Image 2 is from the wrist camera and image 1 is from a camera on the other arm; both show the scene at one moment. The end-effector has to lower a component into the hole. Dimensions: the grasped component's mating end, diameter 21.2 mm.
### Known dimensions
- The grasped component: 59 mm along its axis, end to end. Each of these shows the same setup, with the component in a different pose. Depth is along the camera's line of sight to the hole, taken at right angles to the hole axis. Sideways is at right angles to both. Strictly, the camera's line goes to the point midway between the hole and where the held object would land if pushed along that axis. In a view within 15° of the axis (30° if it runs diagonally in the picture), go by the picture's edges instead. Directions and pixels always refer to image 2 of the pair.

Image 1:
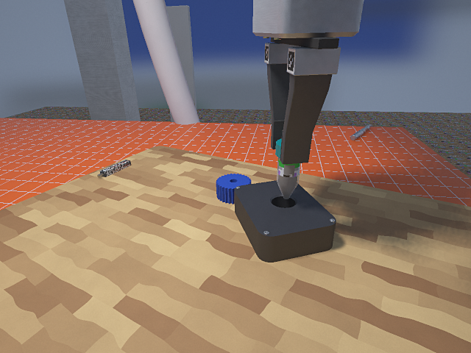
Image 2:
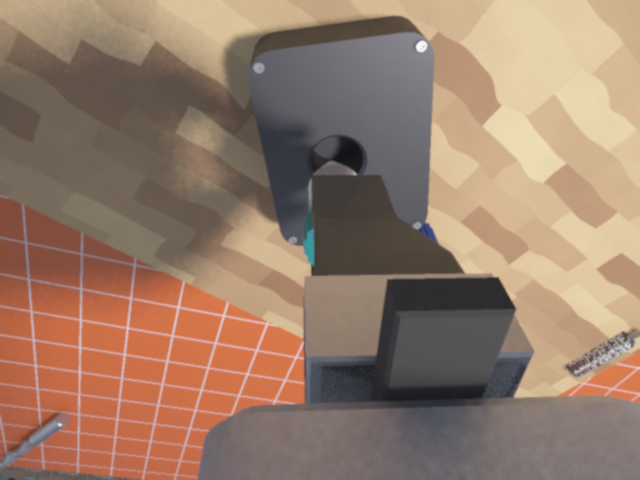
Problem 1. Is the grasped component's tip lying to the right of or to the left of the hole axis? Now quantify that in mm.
2.8 mm left
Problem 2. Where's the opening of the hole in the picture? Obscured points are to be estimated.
[337, 162]
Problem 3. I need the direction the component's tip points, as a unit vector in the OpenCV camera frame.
[-0.04, -0.59, 0.81]
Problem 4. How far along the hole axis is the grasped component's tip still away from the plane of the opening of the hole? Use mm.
2.9 mm

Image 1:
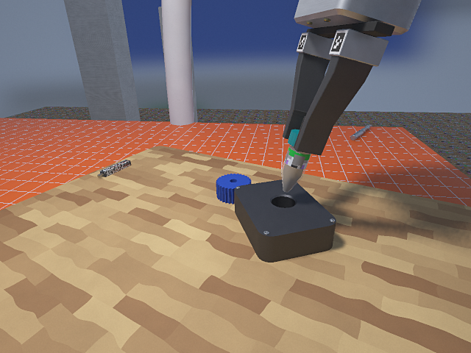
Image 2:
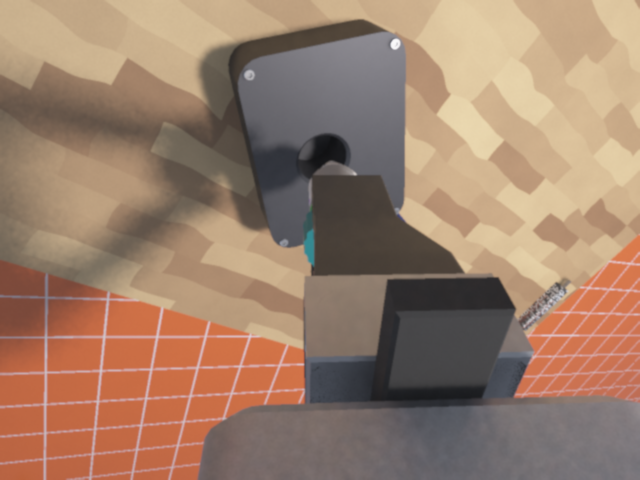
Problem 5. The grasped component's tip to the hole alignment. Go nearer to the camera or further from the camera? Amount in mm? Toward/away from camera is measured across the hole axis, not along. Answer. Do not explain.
3.0 mm further
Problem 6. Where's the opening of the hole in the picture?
[323, 160]
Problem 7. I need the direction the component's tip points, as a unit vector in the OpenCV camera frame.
[-0.04, -0.59, 0.81]
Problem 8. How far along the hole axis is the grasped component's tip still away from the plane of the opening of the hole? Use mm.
12.7 mm

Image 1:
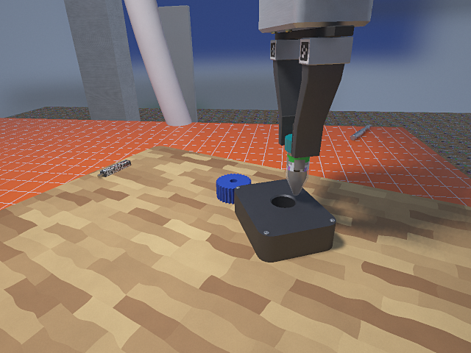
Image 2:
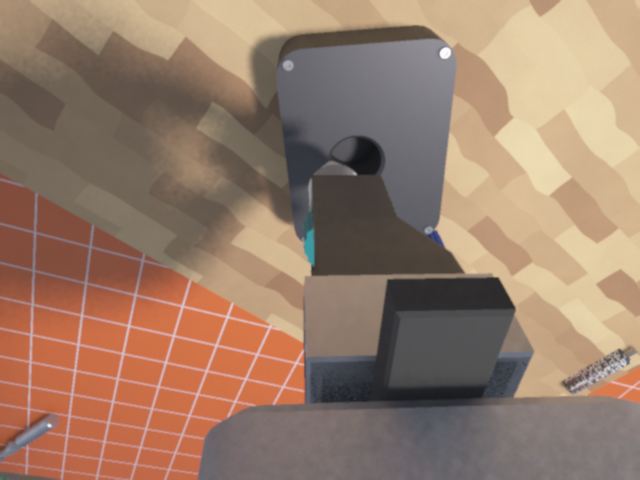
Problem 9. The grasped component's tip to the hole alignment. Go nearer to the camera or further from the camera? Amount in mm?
4.2 mm further
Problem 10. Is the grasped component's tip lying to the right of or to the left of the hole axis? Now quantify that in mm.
11.2 mm left
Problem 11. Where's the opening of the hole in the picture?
[356, 163]
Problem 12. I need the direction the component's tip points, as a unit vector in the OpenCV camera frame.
[-0.04, -0.59, 0.81]
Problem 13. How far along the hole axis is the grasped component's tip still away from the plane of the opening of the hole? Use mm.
7.0 mm

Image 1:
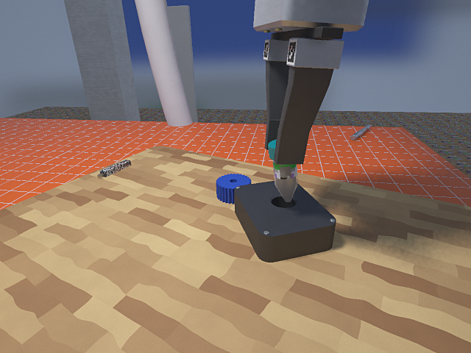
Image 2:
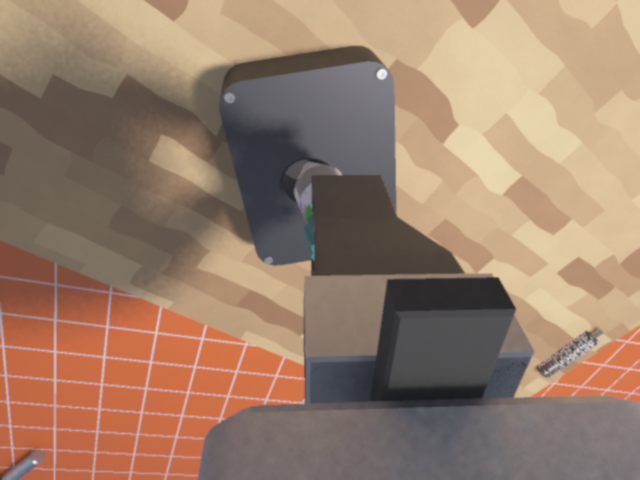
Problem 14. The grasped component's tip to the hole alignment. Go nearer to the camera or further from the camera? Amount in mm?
12.0 mm further
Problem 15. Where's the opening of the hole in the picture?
[308, 184]
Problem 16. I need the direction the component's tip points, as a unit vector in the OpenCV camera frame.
[-0.25, -0.58, 0.78]
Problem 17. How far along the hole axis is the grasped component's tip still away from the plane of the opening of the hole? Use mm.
6.9 mm

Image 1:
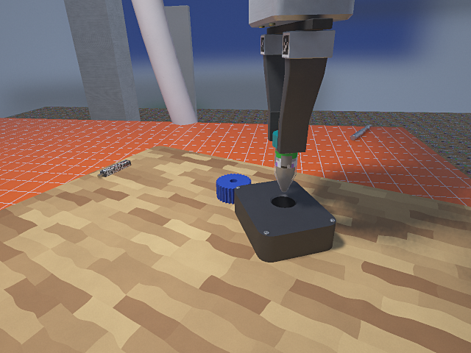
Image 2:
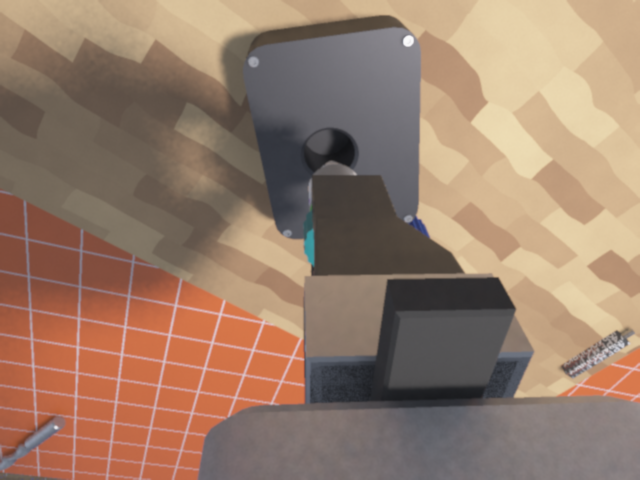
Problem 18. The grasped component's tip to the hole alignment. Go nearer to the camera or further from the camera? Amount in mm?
0.0 mm
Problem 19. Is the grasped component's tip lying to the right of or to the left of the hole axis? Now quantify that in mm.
0.0 mm
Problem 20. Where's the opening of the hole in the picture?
[329, 155]
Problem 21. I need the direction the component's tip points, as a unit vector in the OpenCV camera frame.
[-0.04, -0.59, 0.81]
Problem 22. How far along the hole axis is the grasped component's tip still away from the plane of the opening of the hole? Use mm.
11.4 mm

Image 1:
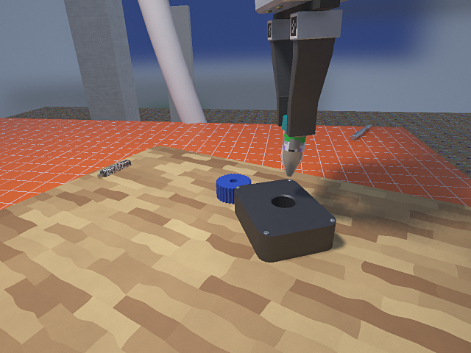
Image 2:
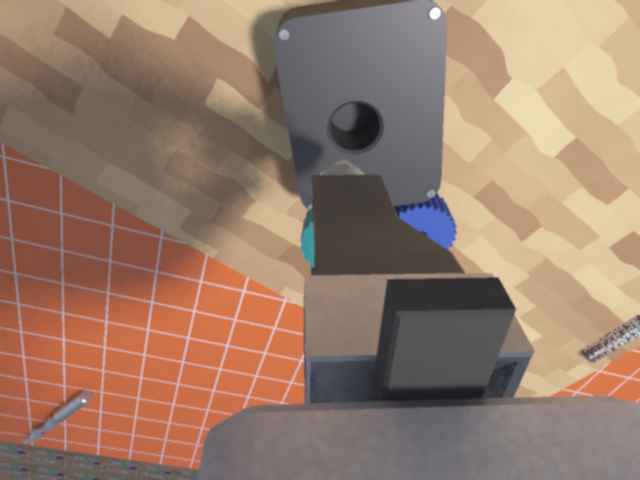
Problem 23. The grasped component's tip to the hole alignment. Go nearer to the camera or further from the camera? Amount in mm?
5.8 mm nearer
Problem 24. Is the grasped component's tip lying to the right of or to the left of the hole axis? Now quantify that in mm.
7.8 mm left
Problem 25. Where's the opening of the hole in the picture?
[355, 128]
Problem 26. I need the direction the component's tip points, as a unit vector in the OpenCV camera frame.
[0.07, -0.60, 0.80]
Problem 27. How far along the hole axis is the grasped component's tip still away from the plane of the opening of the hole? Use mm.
23.7 mm
